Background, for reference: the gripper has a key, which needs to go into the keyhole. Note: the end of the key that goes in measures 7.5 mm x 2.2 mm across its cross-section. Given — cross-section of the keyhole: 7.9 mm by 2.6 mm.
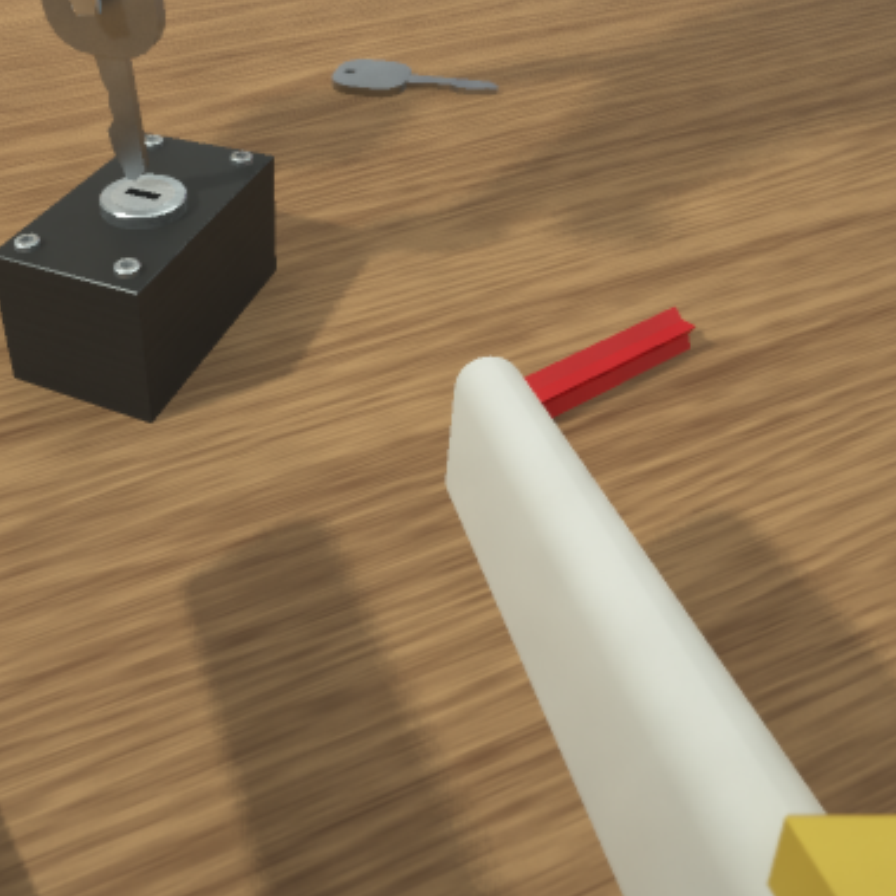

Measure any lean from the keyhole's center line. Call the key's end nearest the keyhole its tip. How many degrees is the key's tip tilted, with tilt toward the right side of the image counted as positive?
4°

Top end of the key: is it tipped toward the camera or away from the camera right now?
toward

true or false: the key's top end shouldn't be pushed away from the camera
false

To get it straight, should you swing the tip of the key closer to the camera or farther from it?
closer

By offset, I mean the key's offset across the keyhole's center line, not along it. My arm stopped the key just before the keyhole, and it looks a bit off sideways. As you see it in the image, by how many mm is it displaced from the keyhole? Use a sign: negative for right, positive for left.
+2 mm

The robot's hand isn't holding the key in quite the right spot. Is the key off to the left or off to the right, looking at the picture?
It's off to the left.

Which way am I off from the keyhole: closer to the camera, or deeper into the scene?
Deeper into the scene.
